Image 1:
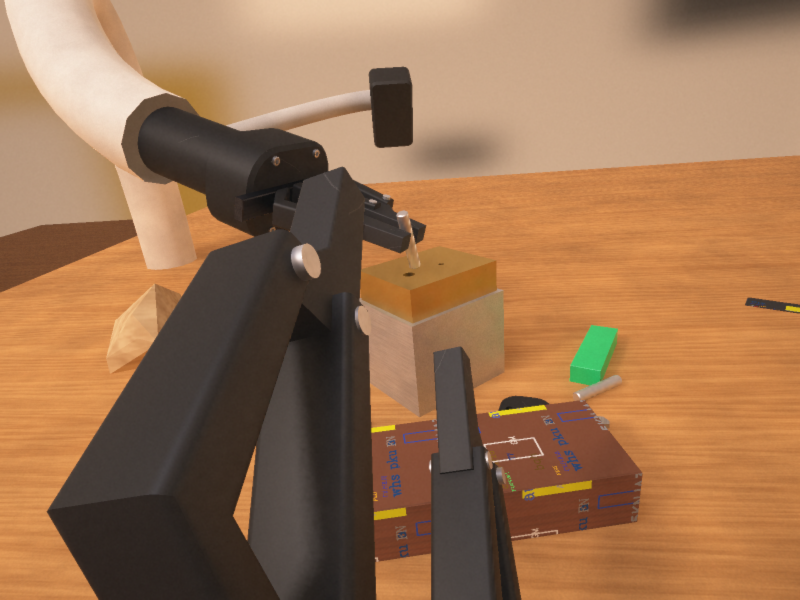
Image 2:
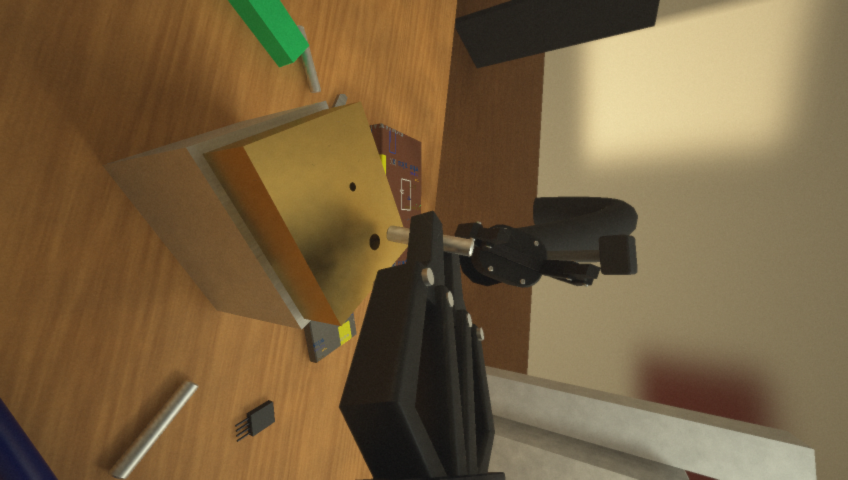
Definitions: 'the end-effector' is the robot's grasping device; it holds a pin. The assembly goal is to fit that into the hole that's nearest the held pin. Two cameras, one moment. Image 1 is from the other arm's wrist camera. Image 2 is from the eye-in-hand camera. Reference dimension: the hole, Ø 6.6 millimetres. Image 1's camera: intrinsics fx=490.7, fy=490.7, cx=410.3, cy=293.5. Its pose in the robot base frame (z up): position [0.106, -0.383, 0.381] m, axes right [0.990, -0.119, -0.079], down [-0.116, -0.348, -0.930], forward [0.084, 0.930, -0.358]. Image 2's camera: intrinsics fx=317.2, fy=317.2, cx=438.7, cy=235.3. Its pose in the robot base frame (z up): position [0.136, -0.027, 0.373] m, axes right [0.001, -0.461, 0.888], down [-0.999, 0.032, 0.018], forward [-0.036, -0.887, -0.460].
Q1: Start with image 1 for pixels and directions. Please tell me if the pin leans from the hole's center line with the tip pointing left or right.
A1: right
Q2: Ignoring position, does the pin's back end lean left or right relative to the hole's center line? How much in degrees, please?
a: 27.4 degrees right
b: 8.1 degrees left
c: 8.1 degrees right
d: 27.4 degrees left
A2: b
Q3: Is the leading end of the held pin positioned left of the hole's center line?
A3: no
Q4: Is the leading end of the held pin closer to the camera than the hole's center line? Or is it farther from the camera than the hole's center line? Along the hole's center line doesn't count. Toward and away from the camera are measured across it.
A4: closer
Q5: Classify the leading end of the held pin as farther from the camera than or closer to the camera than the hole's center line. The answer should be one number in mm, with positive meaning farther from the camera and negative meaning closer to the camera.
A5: -2.0
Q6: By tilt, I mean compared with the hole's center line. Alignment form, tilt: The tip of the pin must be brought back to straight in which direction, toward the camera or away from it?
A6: The tip must be brought back 15.5° toward the camera.
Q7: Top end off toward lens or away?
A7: toward
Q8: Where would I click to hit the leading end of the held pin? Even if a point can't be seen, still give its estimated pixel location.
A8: (415, 266)
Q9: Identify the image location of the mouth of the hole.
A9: (409, 274)
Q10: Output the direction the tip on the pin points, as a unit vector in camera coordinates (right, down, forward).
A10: [0.21, 0.78, 0.59]
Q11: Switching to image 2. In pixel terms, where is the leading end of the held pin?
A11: (389, 232)
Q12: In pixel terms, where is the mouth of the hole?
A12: (374, 241)
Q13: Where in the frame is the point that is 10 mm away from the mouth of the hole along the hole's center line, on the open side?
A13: (395, 242)
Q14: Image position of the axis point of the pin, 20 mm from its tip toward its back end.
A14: (438, 242)
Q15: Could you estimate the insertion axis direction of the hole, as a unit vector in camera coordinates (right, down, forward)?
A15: [-0.89, -0.02, 0.46]
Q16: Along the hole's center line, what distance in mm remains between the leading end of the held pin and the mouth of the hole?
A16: 5.1 mm
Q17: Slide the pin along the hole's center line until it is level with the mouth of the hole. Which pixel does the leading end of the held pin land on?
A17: (378, 232)
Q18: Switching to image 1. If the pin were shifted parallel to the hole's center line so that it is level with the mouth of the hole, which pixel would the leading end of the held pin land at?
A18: (415, 275)
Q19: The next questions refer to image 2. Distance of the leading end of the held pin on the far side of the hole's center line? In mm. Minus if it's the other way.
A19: +2.2
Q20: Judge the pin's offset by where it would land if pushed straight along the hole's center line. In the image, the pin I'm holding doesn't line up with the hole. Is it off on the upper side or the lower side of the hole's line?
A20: upper
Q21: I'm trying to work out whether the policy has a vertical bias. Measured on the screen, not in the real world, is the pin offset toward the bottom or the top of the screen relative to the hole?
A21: Top
